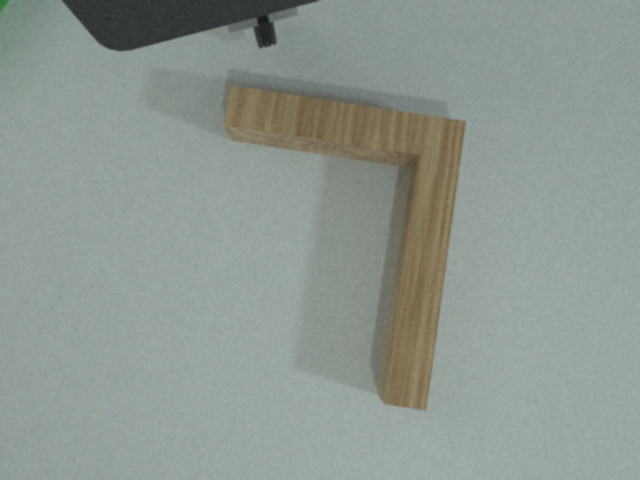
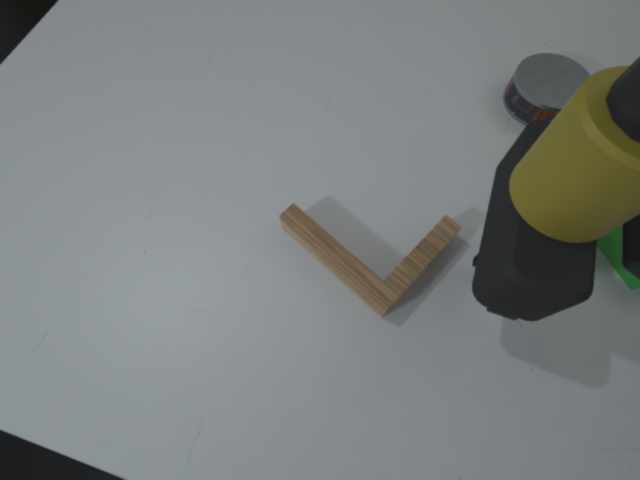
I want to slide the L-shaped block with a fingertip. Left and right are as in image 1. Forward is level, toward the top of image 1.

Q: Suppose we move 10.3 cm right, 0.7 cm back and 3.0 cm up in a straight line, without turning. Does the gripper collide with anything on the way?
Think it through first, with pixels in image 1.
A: Path of the gripper's tip: [262, 27] to [483, 15]
Height above the table: 1.2 cm to 4.2 cm
Nothing is in the way.
Answer: No.
